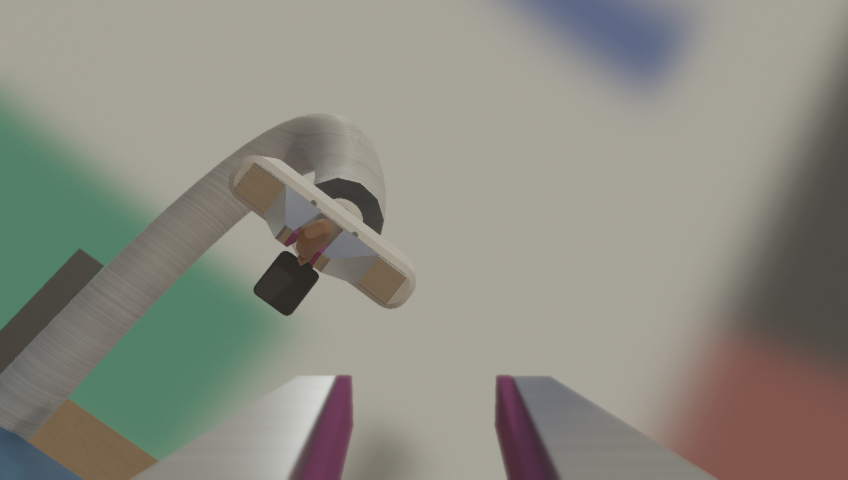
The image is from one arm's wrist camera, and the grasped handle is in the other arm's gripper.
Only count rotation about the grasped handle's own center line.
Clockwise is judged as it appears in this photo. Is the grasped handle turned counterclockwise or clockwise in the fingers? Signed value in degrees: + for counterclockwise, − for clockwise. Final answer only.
-26
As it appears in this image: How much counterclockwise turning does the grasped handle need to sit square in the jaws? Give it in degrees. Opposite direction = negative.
+26
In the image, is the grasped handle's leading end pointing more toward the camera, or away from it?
Toward
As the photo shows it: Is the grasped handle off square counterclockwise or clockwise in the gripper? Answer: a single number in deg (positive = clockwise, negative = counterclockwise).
+26
